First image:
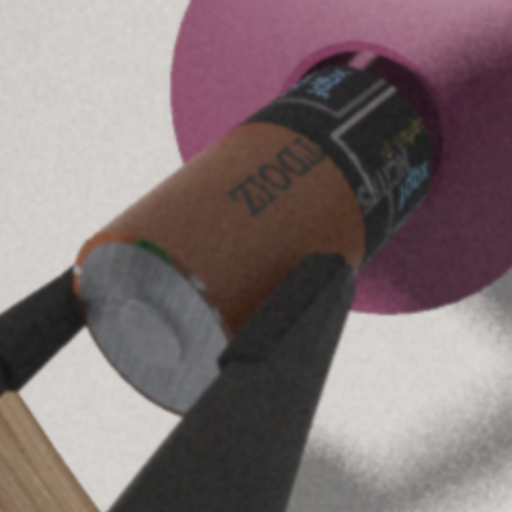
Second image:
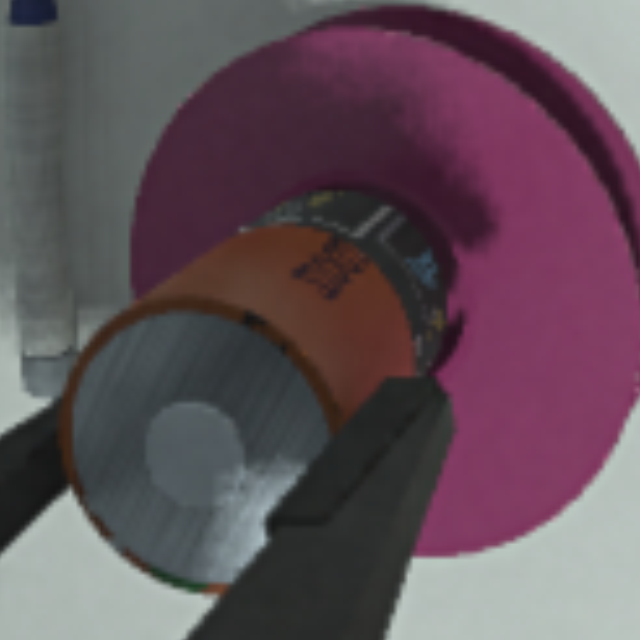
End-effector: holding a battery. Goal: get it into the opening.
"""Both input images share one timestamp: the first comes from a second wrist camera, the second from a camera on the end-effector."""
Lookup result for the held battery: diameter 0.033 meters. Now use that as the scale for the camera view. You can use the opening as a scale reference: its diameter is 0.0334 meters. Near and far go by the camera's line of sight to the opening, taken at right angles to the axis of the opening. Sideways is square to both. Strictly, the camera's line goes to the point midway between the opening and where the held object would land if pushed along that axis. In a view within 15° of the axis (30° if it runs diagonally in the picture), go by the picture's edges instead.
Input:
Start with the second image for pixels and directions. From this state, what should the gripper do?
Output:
Swing the battery's tail end 13° away from the camera, pivoting on its tip. Shift the battery 1 mm down in the image and 1 mm towards the camera. Then slide it straight in.
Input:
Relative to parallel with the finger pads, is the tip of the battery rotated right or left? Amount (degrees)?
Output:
Left, 12°
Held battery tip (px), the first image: (357, 147)
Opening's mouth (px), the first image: (360, 136)
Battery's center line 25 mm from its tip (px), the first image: (283, 210)
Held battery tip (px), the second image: (337, 302)
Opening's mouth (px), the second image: (360, 292)
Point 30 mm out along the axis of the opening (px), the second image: (268, 378)
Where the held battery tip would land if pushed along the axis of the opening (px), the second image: (351, 289)
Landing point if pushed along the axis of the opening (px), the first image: (366, 138)
